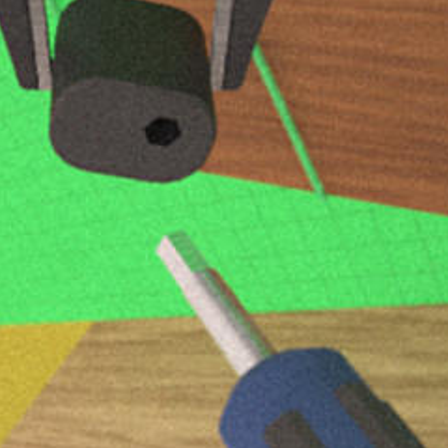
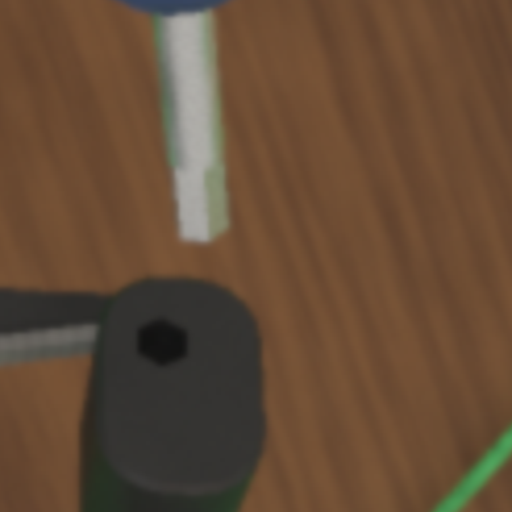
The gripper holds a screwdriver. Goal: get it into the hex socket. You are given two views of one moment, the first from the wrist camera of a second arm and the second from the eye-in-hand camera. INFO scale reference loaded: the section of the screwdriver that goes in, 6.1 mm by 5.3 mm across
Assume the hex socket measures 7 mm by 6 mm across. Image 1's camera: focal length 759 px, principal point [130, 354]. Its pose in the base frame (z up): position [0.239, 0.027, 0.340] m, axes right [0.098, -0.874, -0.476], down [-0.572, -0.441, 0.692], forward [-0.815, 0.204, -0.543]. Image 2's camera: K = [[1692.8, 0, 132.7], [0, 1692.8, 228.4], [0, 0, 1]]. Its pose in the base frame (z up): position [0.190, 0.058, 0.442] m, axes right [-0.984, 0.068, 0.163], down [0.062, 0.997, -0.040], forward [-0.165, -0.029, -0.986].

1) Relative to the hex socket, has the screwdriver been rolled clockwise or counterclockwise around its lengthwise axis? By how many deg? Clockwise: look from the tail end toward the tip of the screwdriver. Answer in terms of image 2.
15° counterclockwise

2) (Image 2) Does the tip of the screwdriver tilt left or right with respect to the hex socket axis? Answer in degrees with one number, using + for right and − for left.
+15

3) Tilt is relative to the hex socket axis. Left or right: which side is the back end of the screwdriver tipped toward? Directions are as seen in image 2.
Left

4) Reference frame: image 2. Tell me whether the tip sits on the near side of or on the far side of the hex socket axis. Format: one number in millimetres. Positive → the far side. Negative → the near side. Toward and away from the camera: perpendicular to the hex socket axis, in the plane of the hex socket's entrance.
+1.0

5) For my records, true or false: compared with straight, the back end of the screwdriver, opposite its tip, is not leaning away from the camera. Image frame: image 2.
False

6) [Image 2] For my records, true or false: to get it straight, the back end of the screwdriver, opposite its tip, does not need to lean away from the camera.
True
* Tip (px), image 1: [173, 243]
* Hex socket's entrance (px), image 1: [162, 132]
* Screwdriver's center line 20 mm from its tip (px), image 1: [233, 328]
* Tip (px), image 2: [201, 227]
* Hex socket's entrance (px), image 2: [162, 342]
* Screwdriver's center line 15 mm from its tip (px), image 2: [191, 114]
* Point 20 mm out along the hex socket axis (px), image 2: [183, 257]
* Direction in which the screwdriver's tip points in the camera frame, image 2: [0.09, 0.78, 0.62]
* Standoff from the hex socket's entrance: 25.1 mm
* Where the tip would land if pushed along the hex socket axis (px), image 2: [172, 337]
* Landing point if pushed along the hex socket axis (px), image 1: [165, 138]

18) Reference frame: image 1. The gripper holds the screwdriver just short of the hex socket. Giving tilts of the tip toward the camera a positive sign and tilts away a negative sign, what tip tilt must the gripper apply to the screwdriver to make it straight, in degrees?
+5°

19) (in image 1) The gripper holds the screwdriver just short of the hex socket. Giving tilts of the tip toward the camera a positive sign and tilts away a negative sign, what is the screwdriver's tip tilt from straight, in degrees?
-5°
